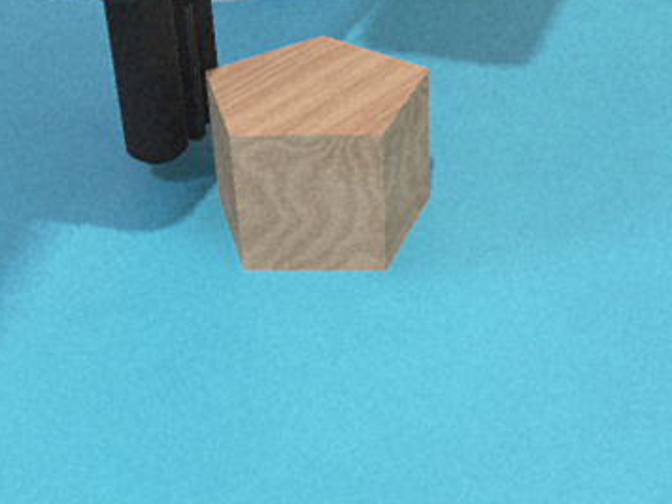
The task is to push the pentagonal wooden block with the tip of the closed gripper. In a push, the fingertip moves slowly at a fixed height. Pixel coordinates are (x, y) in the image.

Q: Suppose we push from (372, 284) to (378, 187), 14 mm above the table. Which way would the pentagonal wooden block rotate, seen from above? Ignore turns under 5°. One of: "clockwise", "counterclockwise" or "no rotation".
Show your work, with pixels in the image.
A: In the image, it goes mostly up.
The center of mass is at (317, 153).
The push's line passes right of the center of mass.
Pushing up, right of the center of mass, turns it counterclockwise.
Answer: counterclockwise
